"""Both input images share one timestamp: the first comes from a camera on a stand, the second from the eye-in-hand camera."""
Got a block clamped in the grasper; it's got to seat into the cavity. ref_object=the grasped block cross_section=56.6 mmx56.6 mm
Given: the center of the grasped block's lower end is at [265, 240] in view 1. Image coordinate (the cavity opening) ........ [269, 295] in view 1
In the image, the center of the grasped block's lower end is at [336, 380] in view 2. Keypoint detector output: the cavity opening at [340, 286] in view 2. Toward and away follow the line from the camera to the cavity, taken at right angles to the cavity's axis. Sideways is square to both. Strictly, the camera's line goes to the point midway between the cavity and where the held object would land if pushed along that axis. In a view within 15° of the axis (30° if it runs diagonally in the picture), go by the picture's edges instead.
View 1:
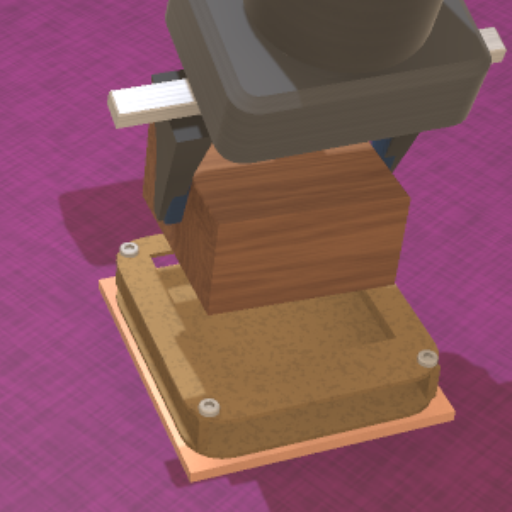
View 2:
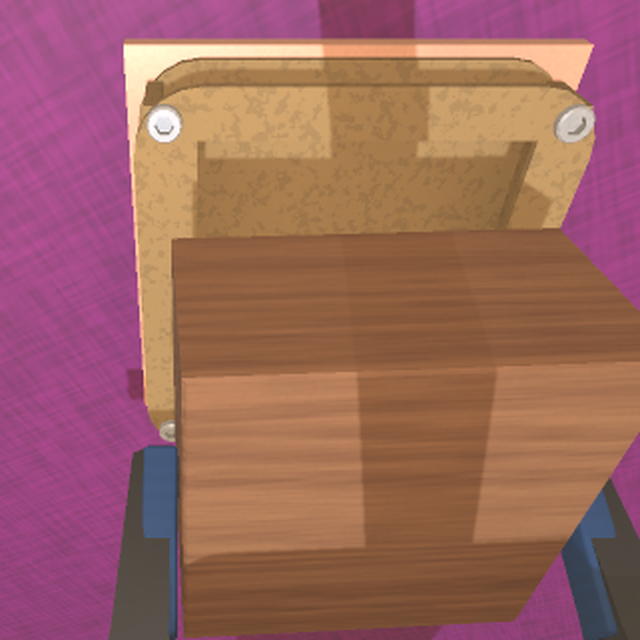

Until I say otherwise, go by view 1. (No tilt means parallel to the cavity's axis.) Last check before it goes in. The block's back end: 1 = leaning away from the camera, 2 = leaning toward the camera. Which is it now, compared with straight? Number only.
1
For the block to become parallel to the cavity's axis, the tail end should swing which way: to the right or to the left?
left
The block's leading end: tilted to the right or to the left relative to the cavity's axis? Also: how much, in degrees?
left, 3 degrees
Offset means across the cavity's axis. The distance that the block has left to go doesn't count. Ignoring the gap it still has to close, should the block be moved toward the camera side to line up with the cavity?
No
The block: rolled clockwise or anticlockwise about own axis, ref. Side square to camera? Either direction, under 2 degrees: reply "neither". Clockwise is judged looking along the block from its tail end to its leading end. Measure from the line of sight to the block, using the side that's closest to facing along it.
anticlockwise
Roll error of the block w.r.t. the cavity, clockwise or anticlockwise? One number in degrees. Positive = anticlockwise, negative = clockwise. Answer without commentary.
0
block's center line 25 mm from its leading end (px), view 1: [274, 170]
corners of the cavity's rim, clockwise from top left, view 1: [149, 254], [320, 220], [396, 338], [213, 378]
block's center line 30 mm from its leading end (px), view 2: [383, 520]
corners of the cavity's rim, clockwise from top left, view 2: [197, 140], [538, 140], [446, 393], [194, 393]
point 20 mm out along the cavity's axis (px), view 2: [359, 349]
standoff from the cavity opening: 24.8 mm
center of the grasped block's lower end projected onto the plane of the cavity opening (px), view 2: [316, 299]
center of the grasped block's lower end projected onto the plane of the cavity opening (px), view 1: [260, 304]
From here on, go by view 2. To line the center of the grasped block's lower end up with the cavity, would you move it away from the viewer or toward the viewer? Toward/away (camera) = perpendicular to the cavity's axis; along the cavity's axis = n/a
toward
